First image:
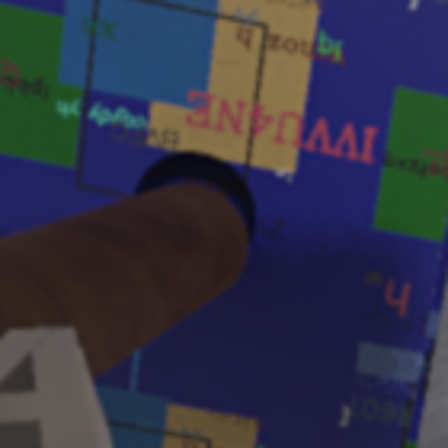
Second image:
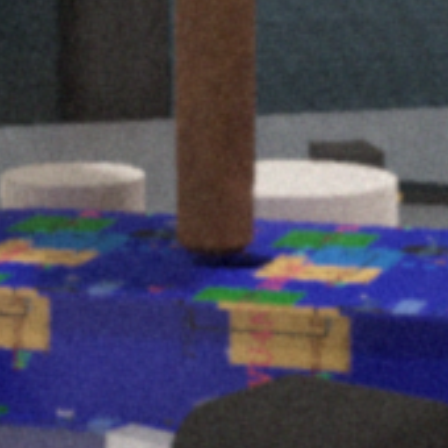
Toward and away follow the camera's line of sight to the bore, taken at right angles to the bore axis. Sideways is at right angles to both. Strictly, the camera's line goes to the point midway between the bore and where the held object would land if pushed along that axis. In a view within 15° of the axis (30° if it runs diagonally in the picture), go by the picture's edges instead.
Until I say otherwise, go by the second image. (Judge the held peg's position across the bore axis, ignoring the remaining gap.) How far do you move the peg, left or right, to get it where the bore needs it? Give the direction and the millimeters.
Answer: 3.3 mm right
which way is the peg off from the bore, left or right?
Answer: left
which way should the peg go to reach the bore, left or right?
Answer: right
